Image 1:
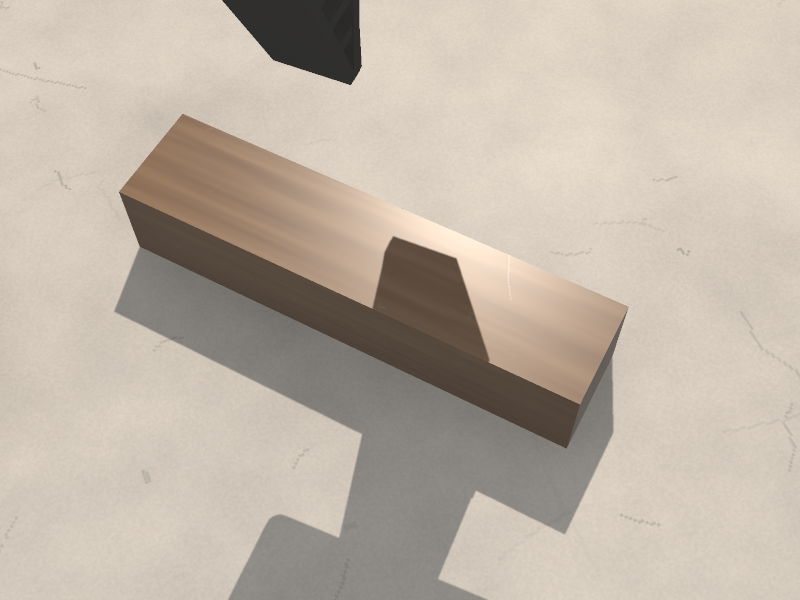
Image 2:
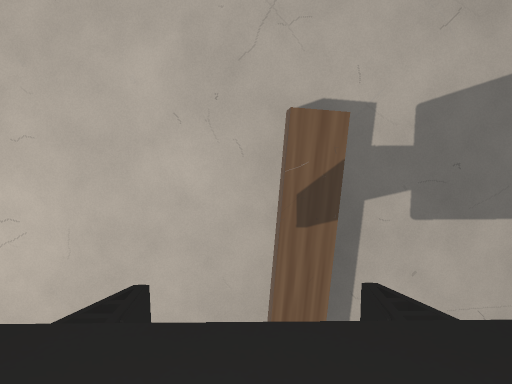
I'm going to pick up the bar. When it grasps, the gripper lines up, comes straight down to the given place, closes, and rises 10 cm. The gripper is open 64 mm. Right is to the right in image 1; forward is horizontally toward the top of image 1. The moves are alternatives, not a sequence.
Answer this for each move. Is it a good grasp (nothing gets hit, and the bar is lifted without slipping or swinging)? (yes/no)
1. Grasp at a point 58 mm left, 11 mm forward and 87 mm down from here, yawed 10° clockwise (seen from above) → yes
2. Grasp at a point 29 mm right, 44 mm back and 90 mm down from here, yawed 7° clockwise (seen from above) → yes
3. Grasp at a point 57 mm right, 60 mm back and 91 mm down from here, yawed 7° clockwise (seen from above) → no
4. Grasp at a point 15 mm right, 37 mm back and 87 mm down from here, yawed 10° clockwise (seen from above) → yes
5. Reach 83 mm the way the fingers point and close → no
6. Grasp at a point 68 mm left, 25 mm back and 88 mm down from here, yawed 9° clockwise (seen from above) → no
